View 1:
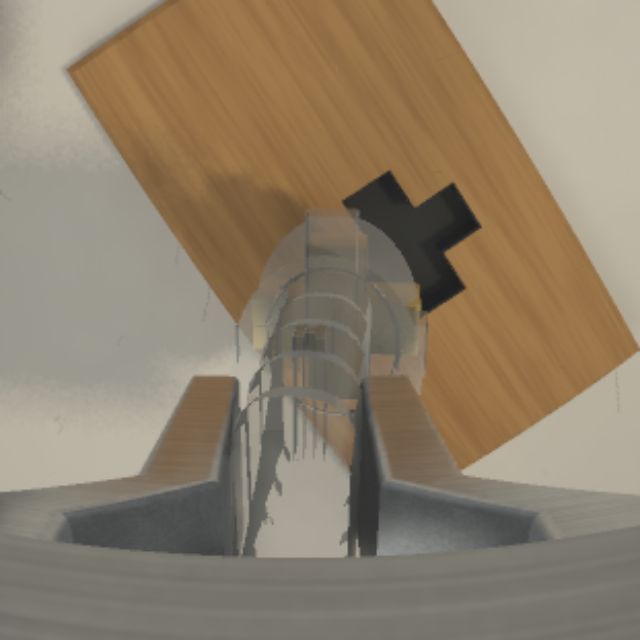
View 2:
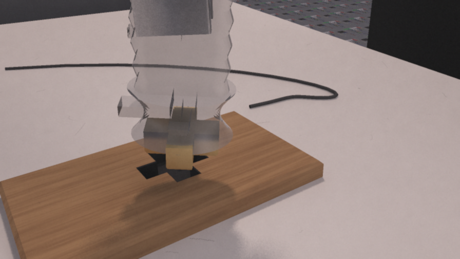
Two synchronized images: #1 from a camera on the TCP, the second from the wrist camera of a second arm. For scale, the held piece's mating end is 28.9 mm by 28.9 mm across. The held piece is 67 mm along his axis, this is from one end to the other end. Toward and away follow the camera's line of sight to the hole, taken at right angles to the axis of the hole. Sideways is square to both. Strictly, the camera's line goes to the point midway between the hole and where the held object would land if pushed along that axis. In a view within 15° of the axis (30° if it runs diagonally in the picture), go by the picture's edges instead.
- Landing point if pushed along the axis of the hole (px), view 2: (185, 179)
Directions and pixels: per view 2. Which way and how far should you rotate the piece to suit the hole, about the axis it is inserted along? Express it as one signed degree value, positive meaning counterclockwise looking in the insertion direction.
+33°
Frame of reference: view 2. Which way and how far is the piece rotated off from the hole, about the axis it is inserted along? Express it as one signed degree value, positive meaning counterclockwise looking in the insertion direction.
-33°
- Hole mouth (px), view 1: (405, 246)
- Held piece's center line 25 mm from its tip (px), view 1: (327, 367)
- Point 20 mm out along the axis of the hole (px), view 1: (422, 273)
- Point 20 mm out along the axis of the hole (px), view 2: (168, 122)
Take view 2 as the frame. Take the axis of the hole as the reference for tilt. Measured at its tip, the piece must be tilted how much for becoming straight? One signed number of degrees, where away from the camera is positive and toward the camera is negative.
-9°
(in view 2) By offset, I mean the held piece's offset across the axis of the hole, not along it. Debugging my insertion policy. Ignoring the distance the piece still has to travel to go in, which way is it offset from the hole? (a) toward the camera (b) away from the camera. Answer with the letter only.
a
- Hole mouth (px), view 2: (173, 162)
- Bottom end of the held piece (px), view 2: (182, 147)
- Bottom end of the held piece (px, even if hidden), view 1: (340, 304)
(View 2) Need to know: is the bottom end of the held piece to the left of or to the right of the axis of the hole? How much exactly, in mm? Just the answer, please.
5 mm right
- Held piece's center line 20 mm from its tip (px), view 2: (182, 105)
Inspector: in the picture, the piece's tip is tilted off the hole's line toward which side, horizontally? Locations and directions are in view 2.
Left
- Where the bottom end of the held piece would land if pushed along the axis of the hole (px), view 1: (335, 279)
